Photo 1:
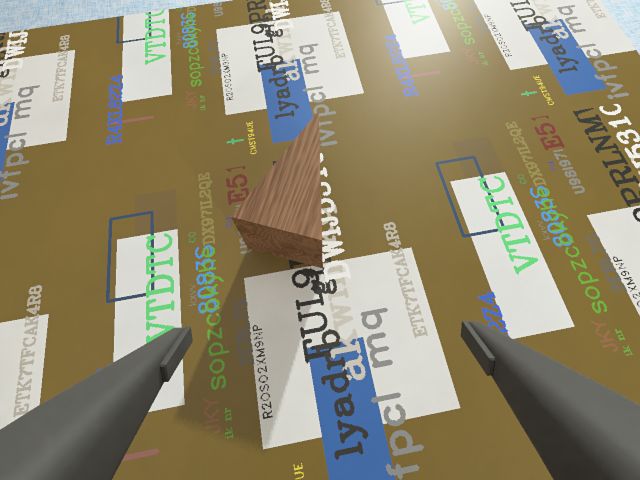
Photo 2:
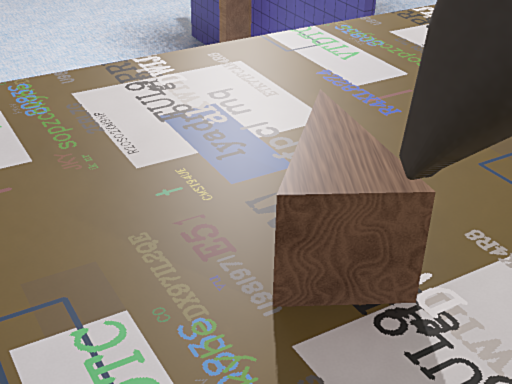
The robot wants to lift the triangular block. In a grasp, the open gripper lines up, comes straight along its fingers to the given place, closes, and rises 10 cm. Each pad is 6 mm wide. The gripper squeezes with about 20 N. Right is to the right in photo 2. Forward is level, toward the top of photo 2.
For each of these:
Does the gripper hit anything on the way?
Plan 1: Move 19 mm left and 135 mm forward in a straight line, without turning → No
